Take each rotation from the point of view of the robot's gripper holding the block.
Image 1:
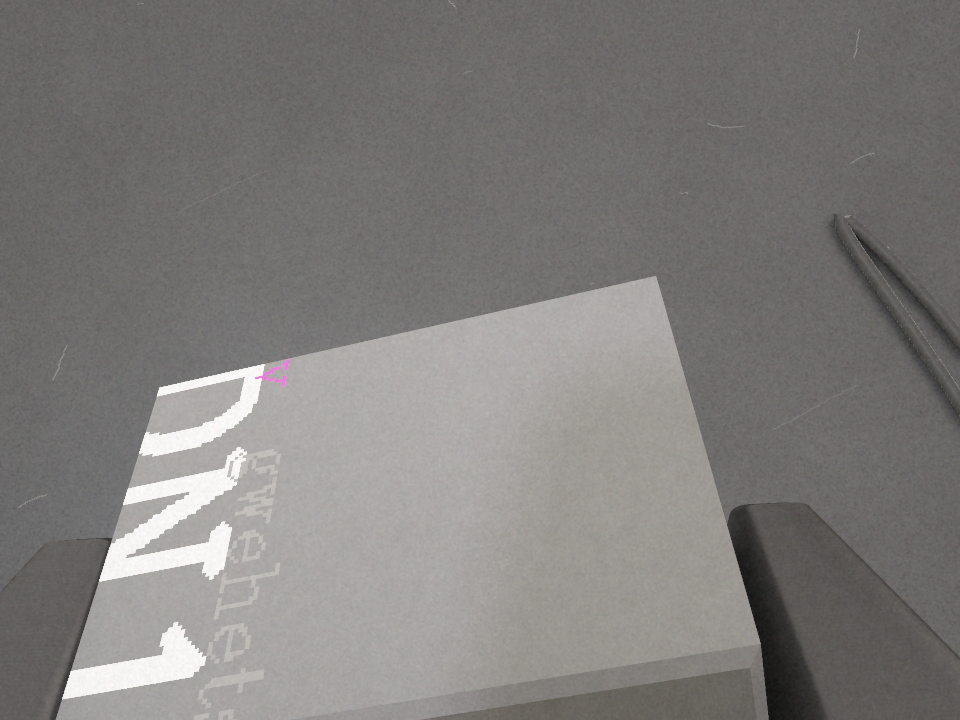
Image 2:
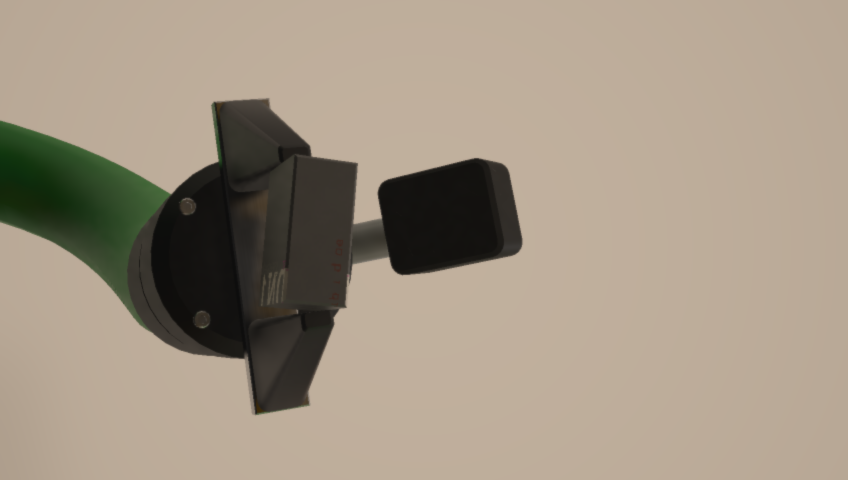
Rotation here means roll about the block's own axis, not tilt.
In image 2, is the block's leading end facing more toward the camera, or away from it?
toward

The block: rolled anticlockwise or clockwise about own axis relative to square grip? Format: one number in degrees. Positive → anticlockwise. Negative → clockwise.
13
